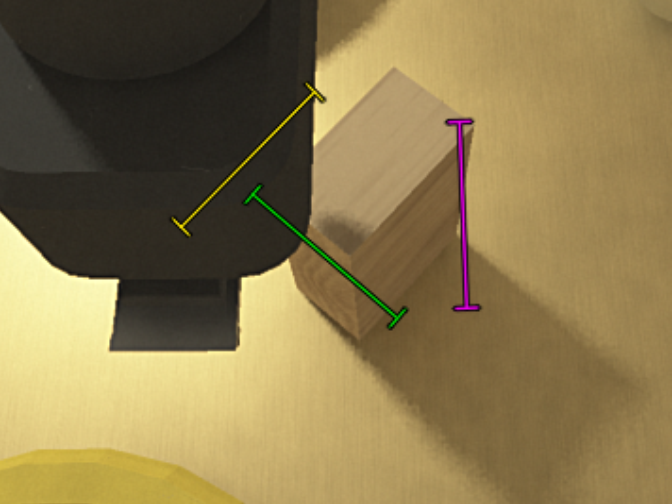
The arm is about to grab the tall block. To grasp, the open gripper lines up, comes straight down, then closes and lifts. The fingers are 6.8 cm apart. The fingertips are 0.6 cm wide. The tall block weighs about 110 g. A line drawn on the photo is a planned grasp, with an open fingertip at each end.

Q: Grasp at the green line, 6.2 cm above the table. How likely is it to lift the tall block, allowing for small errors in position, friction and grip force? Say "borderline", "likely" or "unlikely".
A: likely
